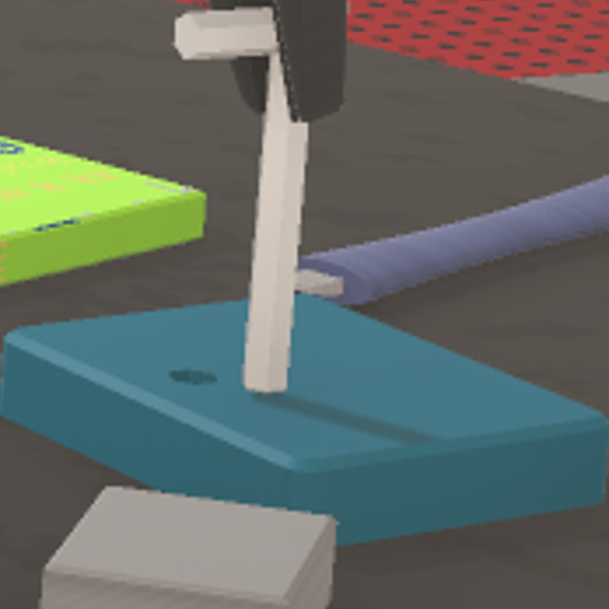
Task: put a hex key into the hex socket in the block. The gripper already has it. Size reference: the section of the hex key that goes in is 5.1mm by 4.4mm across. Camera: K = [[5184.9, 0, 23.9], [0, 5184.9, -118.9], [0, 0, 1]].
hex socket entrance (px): (193, 377)
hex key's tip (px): (264, 387)
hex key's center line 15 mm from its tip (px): (275, 252)
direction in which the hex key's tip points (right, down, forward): [-0.07, 0.98, 0.18]
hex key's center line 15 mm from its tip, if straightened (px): (275, 252)
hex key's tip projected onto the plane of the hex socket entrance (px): (263, 395)
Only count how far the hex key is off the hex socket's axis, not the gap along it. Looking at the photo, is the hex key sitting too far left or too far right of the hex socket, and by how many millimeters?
Too far right, 8 mm
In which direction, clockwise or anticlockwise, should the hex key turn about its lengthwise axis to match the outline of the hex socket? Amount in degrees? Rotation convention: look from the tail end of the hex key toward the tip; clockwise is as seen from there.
Can't tell exactly from this view: somewhere between 6° clockwise and 29° anticlockwise. I'd look again from closer, or from another side.
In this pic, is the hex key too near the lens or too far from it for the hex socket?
Too near
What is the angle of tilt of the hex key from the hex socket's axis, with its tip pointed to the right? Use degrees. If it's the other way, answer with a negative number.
0
